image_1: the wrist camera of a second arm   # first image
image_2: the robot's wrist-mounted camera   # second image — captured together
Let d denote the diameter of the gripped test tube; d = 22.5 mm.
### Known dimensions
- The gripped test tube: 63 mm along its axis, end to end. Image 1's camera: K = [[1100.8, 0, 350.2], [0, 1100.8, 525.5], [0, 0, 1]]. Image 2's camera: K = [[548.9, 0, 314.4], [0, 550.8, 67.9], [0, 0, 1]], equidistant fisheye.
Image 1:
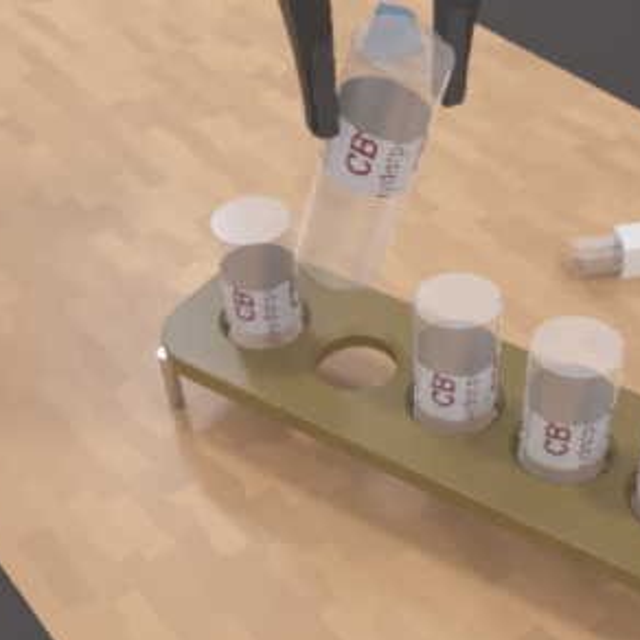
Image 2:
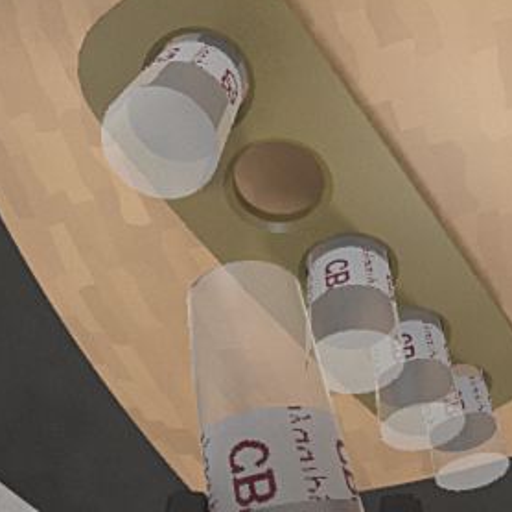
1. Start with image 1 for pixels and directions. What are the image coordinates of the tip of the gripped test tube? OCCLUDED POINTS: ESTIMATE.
(338, 261)
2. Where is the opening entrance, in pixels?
(355, 357)
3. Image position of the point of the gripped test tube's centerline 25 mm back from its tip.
(361, 185)
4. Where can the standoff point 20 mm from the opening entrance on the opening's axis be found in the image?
(352, 302)
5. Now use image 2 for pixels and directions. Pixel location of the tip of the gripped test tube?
(243, 294)
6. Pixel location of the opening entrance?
(277, 187)
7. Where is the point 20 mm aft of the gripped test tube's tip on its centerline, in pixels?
(258, 379)
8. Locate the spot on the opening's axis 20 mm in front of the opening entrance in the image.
(272, 231)
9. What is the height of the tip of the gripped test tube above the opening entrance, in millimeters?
37.6
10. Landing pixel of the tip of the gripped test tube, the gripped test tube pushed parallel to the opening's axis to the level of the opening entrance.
(260, 200)
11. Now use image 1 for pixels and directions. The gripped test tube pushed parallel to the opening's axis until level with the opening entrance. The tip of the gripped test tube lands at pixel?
(345, 369)
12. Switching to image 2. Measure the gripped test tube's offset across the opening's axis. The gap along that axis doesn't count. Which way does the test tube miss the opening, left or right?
left
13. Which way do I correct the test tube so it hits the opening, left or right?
right
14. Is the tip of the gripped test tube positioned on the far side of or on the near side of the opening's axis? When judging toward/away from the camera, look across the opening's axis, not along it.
Far side
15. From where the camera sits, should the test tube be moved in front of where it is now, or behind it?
in front
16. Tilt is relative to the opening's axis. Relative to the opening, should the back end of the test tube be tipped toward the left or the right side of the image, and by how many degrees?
Toward the left side, 14.6 degrees
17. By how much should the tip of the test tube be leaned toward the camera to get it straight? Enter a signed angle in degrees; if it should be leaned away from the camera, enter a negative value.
-9.7°
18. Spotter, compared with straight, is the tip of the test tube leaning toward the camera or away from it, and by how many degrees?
Toward the camera, 9.7°
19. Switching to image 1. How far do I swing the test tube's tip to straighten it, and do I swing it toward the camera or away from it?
7.4°, toward the camera
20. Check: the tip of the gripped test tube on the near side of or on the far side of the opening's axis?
Near side
